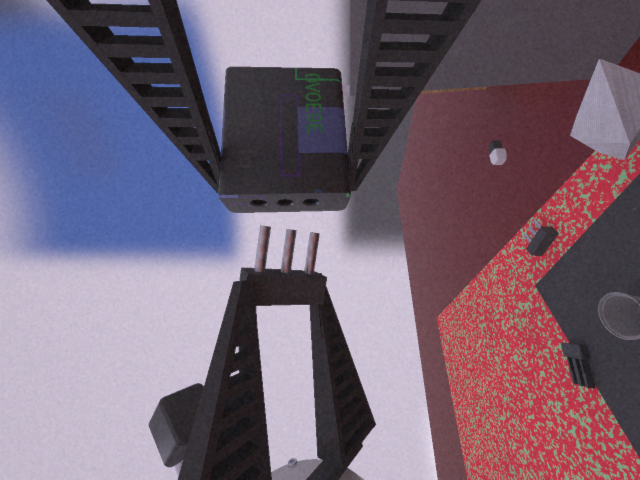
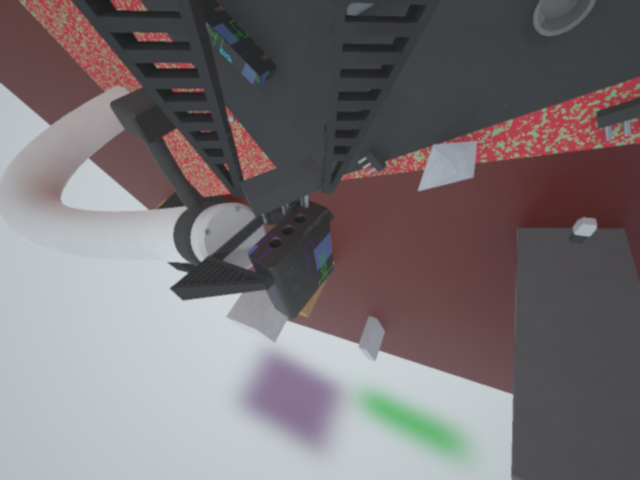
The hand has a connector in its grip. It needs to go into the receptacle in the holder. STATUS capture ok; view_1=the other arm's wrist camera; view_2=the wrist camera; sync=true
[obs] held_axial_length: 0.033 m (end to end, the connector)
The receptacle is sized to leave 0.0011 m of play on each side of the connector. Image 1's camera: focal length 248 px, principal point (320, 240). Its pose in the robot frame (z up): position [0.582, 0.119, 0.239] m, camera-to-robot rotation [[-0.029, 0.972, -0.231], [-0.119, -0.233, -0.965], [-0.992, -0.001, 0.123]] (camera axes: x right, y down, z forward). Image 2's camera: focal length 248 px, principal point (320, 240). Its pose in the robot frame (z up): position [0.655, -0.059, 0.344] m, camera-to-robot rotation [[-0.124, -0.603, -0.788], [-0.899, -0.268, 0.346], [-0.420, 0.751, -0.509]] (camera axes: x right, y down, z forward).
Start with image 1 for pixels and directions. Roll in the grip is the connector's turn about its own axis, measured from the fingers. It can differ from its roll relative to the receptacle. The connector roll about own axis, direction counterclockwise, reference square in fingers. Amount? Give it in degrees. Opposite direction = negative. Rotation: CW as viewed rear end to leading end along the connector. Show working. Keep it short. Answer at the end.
Across its leading end, its midline runs from (260, 225) to (318, 233)
Square in the fingers, that would run from (267, 226) to (311, 231)
So it's rolled about 24° counterclockwise
=> 24

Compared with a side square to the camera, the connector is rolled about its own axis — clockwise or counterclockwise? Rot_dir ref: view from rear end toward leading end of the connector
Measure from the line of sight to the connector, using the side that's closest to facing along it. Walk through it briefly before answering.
Across its leading end, its midline runs from (260, 225) to (318, 233)
Square to the camera, that would run from (259, 224) to (322, 233)
So it's rolled about 22° clockwise
=> clockwise

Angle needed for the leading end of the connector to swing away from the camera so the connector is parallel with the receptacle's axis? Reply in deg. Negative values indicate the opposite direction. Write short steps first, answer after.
If it were straight, the connector would be seen about 73° from end-on
It's seen about 91° from end-on
Its rear end leans 91 - 73 = 18° farther from the camera, so its leading end points closer to the camera
=> 18

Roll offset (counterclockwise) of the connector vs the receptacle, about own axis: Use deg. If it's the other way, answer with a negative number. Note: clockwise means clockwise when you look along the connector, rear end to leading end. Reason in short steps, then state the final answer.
Across its leading end, its midline runs from (260, 225) to (318, 233)
Matched to the receptacle, that would run from (260, 224) to (322, 234)
So it's rolled about 26° clockwise
=> -26

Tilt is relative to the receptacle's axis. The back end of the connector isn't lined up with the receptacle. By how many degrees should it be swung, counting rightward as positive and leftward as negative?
+9°

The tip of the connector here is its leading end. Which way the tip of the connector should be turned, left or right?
It should be turned to the left.

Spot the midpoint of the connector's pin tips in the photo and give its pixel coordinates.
(291, 229)

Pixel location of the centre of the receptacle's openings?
(285, 202)

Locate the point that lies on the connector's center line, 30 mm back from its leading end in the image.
(282, 294)

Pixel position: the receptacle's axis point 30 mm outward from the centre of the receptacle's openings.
(286, 267)

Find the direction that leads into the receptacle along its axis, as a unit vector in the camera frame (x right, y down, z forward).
[-0.04, -0.97, 0.24]

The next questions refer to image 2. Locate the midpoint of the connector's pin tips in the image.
(286, 212)

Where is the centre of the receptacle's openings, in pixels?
(288, 230)

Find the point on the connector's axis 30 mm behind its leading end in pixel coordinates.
(282, 181)

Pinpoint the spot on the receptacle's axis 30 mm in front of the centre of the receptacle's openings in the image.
(277, 191)

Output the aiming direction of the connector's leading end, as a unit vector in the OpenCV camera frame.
[-0.05, 0.39, 0.92]

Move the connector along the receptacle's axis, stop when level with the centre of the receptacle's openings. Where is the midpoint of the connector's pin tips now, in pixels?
(290, 227)

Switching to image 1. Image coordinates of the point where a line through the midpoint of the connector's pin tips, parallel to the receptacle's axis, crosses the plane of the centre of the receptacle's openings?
(291, 202)

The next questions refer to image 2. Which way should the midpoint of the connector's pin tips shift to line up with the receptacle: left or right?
left

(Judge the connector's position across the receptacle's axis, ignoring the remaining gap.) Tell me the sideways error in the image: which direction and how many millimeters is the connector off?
Right, 2.0 mm

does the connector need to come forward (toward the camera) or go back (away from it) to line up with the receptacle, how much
forward, 1.7 mm
